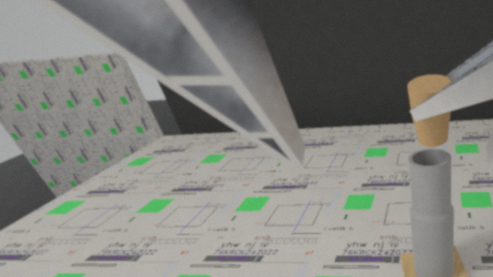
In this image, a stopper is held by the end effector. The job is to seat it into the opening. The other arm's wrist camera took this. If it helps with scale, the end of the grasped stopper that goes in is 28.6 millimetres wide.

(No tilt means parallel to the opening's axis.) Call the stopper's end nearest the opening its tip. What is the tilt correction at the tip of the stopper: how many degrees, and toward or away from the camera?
10° toward the camera
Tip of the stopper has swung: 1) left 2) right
2
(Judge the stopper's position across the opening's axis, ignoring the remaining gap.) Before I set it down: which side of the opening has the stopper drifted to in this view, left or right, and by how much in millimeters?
Right, 3.4 millimeters
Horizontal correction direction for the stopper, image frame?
left
